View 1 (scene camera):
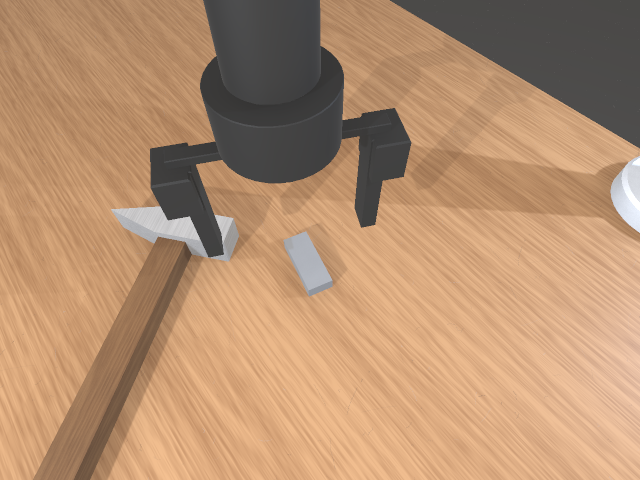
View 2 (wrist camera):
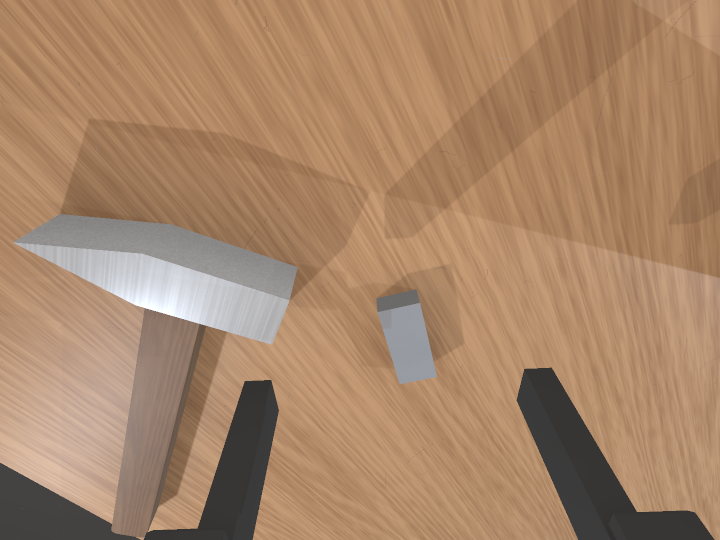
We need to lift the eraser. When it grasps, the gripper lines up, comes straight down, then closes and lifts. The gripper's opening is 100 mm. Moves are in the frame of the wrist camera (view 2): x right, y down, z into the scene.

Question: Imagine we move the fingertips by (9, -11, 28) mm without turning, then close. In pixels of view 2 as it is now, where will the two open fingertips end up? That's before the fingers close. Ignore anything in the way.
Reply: (306, 351) and (513, 342)

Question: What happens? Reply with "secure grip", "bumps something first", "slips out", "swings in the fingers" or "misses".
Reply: misses
